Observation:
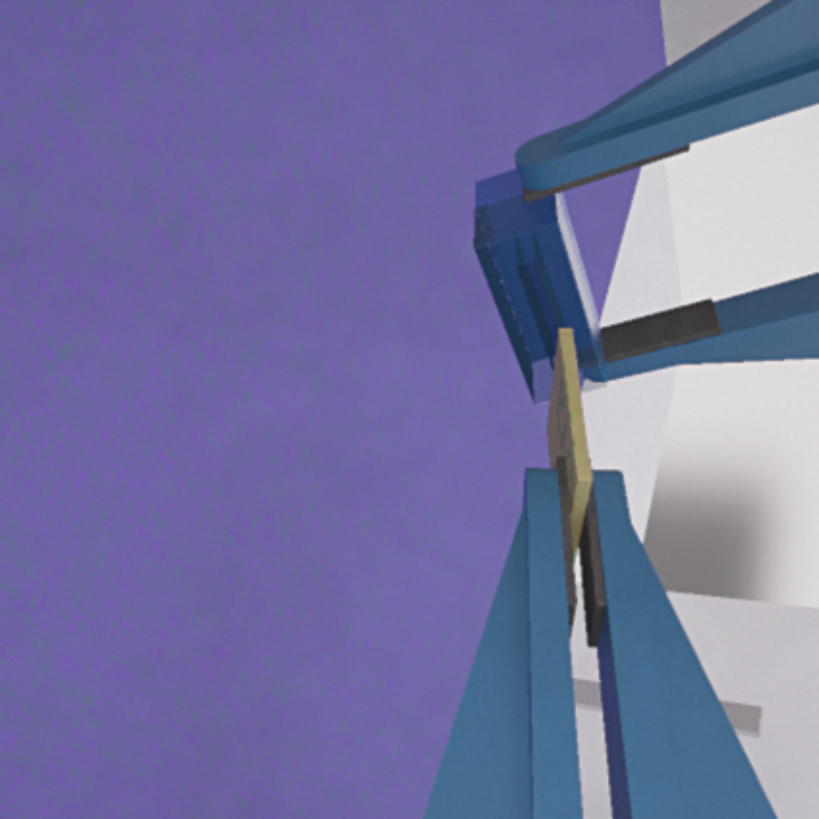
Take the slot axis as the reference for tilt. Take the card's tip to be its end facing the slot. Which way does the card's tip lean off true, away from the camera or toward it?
Toward
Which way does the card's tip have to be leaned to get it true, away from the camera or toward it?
Away
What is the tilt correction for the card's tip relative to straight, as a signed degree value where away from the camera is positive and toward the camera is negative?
+6°
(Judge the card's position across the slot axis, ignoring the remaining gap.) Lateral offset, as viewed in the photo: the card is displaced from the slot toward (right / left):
Right
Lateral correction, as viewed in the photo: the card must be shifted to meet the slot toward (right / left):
Left
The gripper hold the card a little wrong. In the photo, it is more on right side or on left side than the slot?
Right side
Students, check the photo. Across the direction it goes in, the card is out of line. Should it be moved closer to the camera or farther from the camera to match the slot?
Closer
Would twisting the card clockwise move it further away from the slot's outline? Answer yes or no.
Yes
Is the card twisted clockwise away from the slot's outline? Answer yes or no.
Yes
